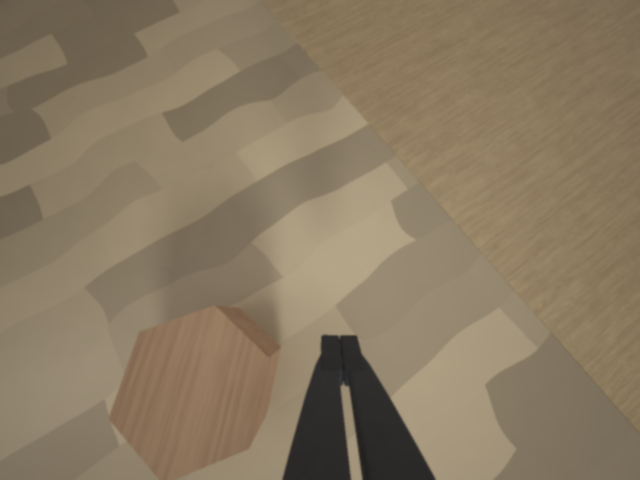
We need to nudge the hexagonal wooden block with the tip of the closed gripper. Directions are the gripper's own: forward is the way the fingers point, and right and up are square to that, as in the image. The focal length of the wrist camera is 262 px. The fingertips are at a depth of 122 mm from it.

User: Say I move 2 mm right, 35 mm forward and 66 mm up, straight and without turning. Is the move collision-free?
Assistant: Yes

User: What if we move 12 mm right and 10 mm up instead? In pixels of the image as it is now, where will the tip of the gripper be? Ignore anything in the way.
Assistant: (365, 321)

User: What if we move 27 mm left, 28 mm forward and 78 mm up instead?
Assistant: (285, 170)

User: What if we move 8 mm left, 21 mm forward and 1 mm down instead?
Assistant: (321, 321)

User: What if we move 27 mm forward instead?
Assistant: (334, 314)

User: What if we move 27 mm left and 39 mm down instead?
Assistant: (281, 413)
